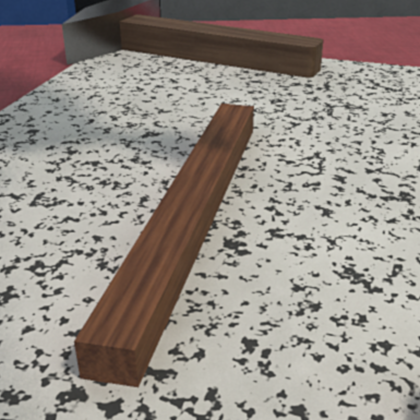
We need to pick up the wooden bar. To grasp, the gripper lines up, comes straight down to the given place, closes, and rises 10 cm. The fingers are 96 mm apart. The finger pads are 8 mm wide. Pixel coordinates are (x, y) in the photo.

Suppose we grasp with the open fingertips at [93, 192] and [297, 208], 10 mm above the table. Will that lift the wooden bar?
Yes.
